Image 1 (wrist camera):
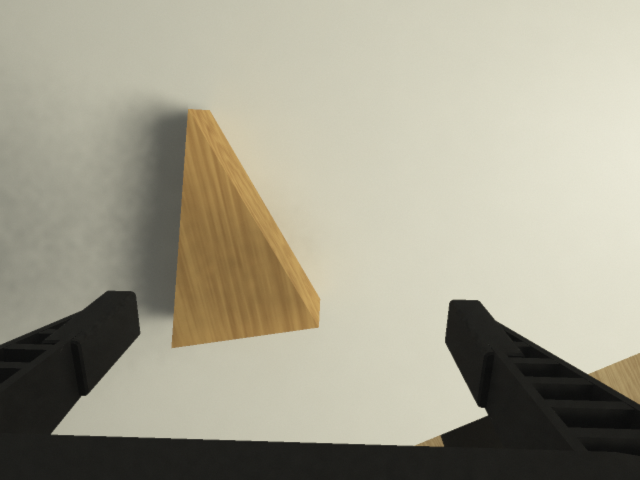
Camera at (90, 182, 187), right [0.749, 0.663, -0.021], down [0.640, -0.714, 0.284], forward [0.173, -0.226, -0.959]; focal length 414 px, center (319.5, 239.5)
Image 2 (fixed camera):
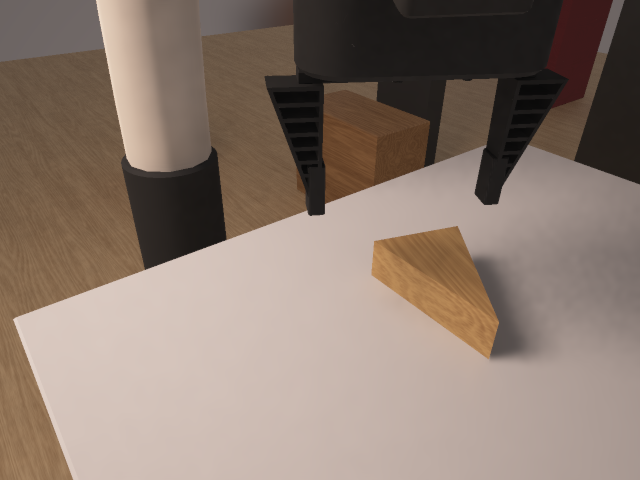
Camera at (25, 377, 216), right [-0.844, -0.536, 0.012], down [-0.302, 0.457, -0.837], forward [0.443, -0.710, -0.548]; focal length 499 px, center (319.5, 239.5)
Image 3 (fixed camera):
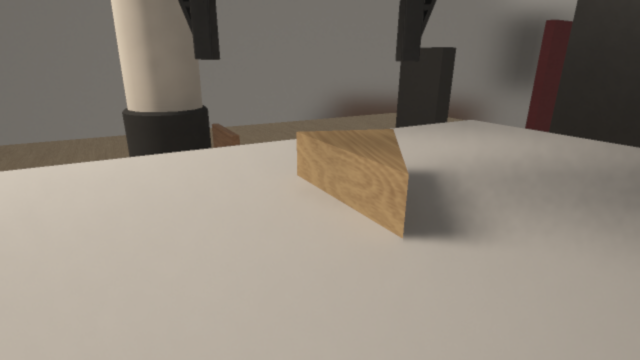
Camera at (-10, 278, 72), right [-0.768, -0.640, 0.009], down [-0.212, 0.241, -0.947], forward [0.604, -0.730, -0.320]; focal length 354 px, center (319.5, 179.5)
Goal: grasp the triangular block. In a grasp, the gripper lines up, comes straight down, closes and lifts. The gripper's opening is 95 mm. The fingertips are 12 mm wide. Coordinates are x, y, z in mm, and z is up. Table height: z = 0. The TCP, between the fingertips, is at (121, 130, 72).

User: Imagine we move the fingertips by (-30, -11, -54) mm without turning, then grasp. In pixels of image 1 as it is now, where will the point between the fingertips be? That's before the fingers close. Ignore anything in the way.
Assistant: (232, 234)

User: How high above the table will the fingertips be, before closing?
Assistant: 18 mm

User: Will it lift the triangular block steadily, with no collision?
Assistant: Yes.

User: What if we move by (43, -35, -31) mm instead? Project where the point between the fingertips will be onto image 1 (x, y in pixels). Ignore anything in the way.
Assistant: (322, 402)

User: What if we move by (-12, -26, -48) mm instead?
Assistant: (241, 290)

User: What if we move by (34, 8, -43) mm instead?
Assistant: (375, 306)

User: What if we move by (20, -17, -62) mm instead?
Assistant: (312, 306)

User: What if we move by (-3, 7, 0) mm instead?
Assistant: (299, 296)

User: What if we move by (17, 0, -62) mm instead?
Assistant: (332, 277)

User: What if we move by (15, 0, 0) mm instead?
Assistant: (328, 346)
